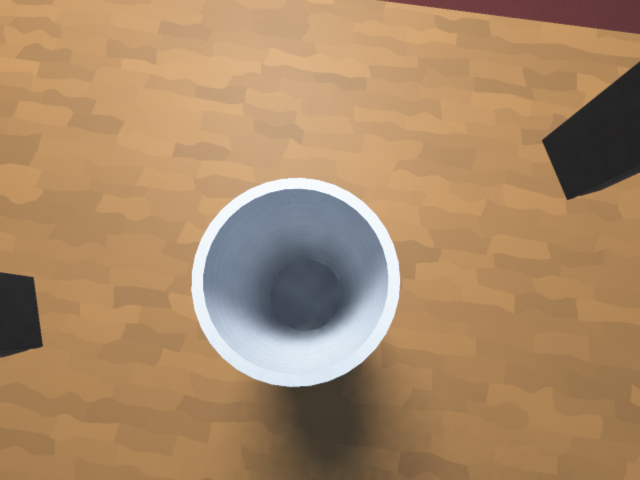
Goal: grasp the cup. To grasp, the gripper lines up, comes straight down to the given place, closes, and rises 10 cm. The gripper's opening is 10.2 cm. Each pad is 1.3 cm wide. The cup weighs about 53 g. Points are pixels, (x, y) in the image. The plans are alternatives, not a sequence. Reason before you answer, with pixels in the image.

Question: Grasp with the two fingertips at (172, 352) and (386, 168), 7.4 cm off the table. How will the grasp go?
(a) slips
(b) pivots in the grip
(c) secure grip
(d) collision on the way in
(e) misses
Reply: Way in: clear.
The fingers overlap it by 2.0 cm from their tips.
Width at the pads: 6.2 cm
Once gripped, the pads press on it about 10° from head-on.
Weight: about 53 g
Center of mass: (302, 288), 1.0 cm horizontally from the middle of where it's gripped
The pads can hold that.
Answer: c

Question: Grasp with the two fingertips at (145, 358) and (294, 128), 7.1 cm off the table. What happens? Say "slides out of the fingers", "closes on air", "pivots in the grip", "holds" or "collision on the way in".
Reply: Way in: clear.
The fingers overlap it by 2.3 cm from their tips.
They meet a corner or a slope.
That's too steep for friction to hold.
Answer: slides out of the fingers

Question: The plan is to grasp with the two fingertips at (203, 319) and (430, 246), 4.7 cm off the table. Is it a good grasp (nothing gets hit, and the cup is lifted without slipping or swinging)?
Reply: Way in: clear.
The fingers overlap it by 4.7 cm from their tips.
Width at the pads: 6.2 cm
Once gripped, the pads press on it head-on.
Weight: about 53 g
Center of mass: (302, 288), 0.1 cm horizontally from the middle of where it's gripped
The pads can hold that.
Answer: Yes

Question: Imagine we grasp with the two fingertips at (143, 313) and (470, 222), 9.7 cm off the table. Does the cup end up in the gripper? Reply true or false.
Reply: Way in: clear.
Between the pads: nothing. They close 0.3 cm short of it.
Answer: false

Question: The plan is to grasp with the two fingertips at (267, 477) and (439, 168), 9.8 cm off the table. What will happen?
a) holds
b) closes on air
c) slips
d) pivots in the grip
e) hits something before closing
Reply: Way in: clear.
Between the pads: nothing. They close 0.4 cm short of it.
Answer: b
